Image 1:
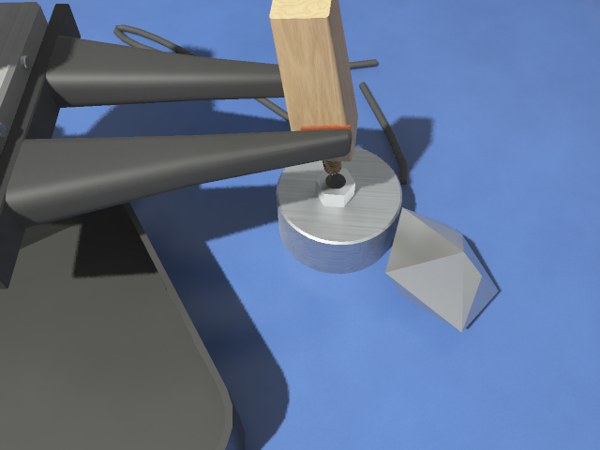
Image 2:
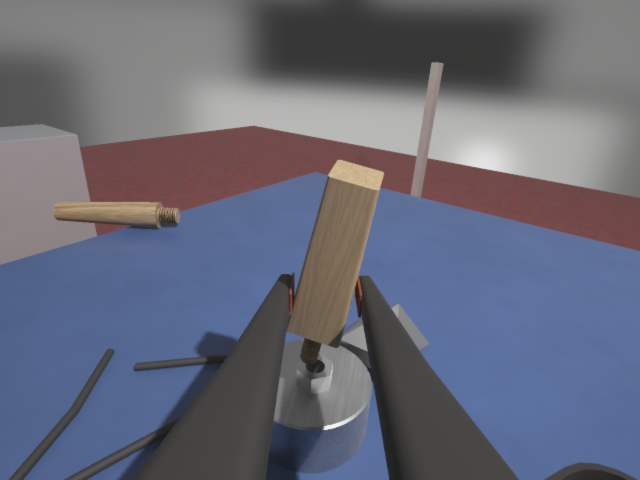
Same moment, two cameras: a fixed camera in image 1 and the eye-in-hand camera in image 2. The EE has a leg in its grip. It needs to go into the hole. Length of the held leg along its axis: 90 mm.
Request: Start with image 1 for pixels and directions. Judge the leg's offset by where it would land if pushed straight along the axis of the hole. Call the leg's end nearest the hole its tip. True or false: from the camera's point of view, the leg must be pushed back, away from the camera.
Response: False
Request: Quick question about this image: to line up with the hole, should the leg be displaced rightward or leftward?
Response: It should be displaced rightward.
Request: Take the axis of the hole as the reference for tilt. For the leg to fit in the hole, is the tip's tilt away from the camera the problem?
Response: Yes
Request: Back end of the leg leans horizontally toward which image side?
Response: Left
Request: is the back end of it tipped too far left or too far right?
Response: left
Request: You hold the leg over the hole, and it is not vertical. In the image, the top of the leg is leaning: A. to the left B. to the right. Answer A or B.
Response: A
